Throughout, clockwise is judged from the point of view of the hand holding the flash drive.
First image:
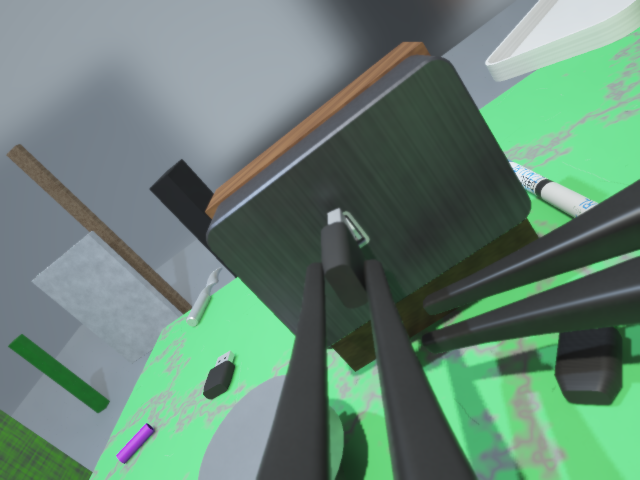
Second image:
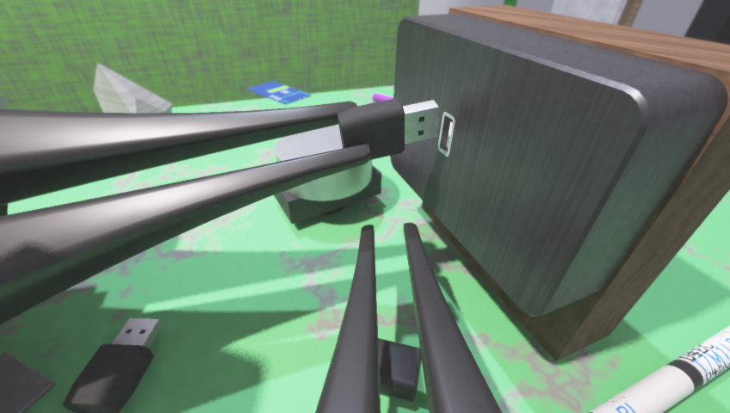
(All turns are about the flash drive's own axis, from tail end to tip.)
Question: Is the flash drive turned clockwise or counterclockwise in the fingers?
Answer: Counterclockwise

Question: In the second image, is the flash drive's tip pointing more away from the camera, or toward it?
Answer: Away
